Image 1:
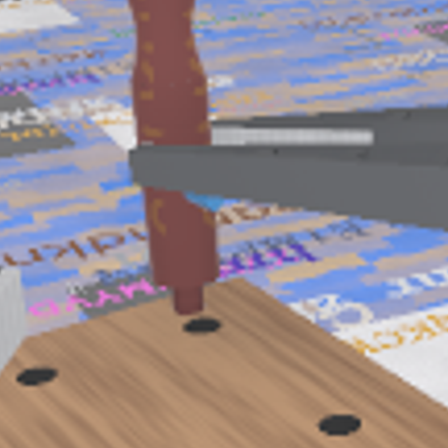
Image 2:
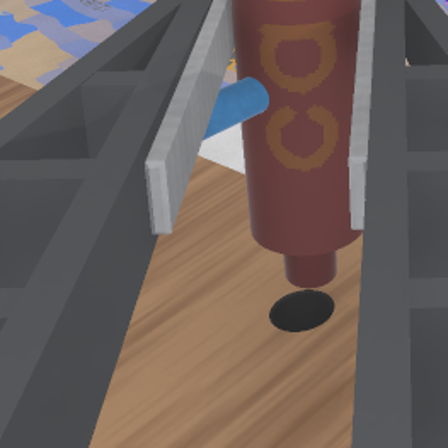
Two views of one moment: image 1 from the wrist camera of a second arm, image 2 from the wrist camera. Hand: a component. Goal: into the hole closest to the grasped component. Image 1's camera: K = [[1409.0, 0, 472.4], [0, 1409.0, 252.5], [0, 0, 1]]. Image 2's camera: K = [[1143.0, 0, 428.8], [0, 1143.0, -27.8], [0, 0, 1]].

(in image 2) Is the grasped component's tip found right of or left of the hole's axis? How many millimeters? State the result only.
Right, 1.8 mm
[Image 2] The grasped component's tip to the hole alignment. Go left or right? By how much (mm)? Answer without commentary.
Left, 1.8 mm
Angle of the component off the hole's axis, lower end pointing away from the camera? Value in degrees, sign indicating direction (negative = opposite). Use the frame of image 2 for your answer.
-1
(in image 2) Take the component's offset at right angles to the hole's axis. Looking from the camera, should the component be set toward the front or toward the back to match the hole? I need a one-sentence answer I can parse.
It should be set toward the front.
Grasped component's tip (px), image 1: (189, 309)
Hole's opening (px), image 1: (202, 326)
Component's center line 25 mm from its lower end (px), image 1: (178, 191)
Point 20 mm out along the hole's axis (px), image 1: (194, 235)
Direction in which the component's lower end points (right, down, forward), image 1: [0.02, 0.95, 0.30]
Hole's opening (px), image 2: (301, 310)
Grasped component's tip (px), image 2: (311, 273)
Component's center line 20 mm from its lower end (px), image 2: (303, 124)
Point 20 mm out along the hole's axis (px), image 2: (278, 164)
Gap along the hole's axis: 2.8 mm
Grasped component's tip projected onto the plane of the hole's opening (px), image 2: (314, 292)
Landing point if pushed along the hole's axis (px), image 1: (190, 322)
